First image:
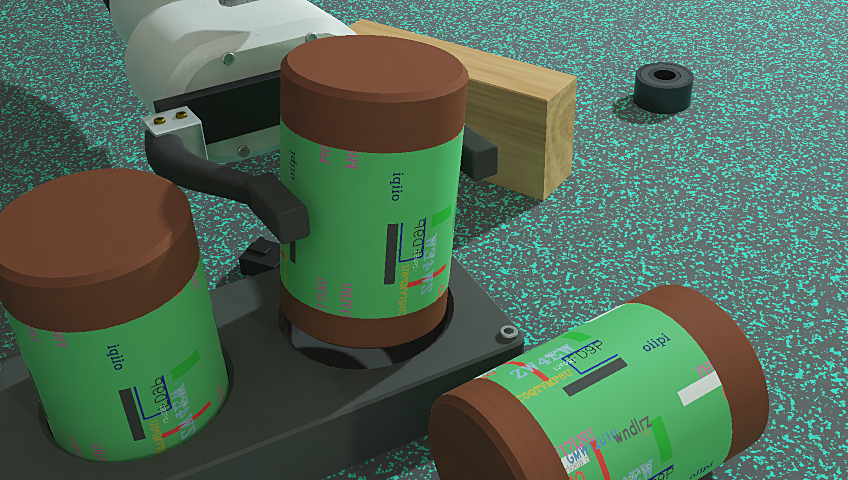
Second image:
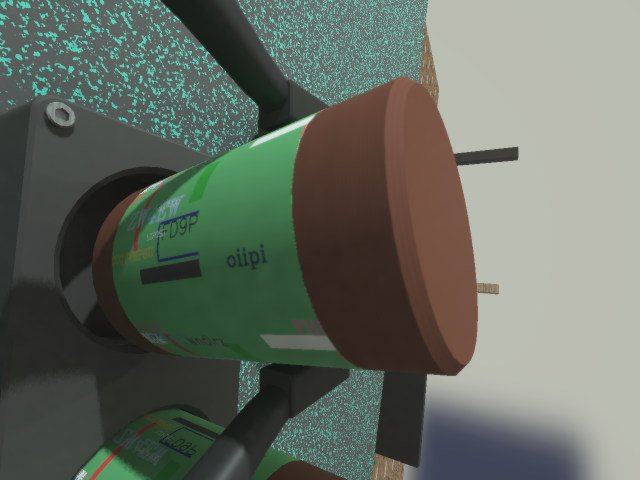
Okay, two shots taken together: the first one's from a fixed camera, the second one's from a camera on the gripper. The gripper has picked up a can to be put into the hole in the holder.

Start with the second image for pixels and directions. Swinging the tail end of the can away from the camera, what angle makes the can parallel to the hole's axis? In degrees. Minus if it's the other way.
+5

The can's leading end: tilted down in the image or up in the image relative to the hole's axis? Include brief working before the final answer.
Leading end at [183, 266]
50 mm back along its center line: [295, 247]
If it were straight, that would be at [303, 277]
The difference has a component of 28.3 px up in the image
At about 3.65 px/mm, that's 28.3 / 3.65 = 7.8 mm
Its tail end leans asin(7.8 / 50) = 9° that way, so its leading end points down in the image
=> down

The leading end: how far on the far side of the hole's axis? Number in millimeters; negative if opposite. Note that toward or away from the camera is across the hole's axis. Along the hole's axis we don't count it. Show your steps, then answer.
The second image: leading end at [183, 266], hole at [163, 259]
The first image: leading end at [363, 304], hole at [366, 307]
Let g be the gap along the axis, d the offset away from the second image's camera, and s the offset downward in the second image
s ≈ 2.2 mm
In the second image it looks 6.6 mm out along the axis: 0.57 g + 0.82 d - 0.01 s = 6.6
In the first image it looks 1.3 mm out along the axis: 0.76 g - 0.62 d - 0.19 s = 1.3
Solving: g = 5.6 mm, d = 4.2 mm
=> +4.2

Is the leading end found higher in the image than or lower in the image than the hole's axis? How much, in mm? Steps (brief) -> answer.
Leading end at [183, 266], hole at [163, 259]
Gap along the axis ≈ 5.6 mm
Pushed straight in, it lands at [173, 266]
Its miss has a component of 6.1 px down in the image
Scale that way ≈ 2.82 px/mm
Offset = 6.1 / 2.82 = 2.2 mm
=> lower, 2.2 mm
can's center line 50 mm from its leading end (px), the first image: [369, 177]
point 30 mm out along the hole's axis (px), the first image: [359, 241]
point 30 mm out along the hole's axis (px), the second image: [225, 263]
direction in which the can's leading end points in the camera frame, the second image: [-0.83, 0.15, 0.53]
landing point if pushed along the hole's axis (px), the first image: [364, 316]

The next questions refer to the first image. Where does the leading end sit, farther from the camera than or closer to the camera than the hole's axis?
closer

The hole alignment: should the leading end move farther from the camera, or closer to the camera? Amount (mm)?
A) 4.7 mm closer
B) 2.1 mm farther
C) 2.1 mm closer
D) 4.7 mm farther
D
